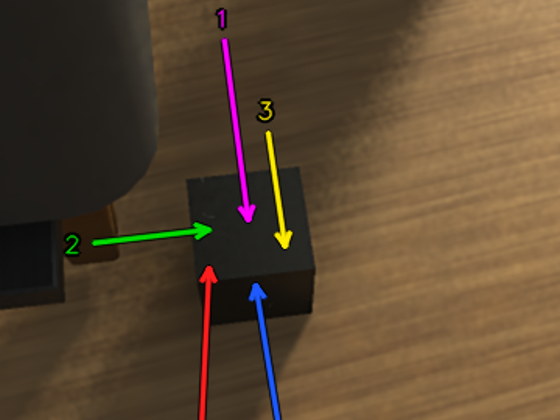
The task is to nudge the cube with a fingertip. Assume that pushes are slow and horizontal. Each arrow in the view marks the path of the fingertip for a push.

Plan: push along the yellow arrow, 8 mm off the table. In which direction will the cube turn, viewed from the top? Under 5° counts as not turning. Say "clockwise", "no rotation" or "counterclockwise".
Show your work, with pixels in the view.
The push goes from (268, 133) to (285, 246).
In the view, it goes mostly down.
The center of mass is at (251, 248). Projected to the push's height, it's at (251, 258).
The push's line passes right of the center of mass.
Pushing down, right of the center of mass, turns it clockwise.
Answer: clockwise
